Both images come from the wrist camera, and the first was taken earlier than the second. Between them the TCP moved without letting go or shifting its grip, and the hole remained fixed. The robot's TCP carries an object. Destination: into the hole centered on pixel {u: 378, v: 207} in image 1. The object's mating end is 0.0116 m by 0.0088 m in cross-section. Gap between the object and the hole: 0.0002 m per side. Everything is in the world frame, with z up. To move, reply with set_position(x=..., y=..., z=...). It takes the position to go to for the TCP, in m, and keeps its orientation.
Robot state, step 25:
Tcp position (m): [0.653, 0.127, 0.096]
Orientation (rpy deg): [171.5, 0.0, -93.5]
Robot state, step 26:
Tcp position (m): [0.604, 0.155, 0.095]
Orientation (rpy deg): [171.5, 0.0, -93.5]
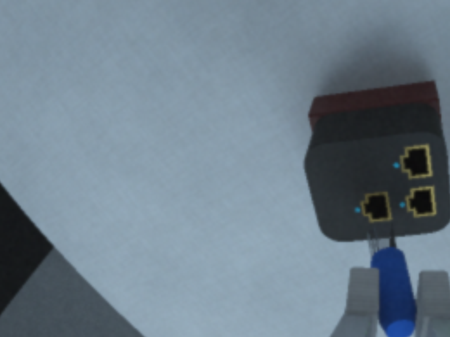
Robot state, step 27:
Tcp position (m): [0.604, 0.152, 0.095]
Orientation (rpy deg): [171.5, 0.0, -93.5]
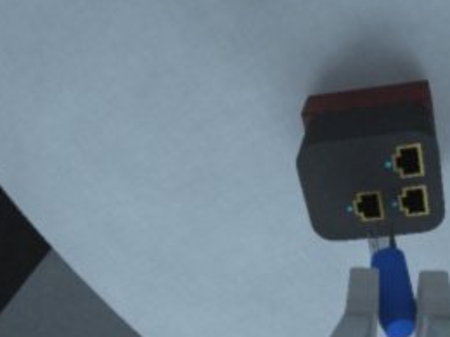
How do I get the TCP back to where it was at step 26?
set_position(x=0.604, y=0.155, z=0.095)
